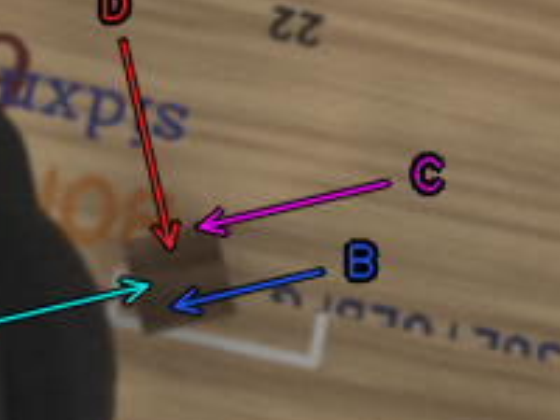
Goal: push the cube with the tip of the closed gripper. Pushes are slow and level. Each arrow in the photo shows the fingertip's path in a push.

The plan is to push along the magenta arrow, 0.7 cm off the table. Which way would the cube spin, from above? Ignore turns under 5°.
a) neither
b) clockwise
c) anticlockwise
c
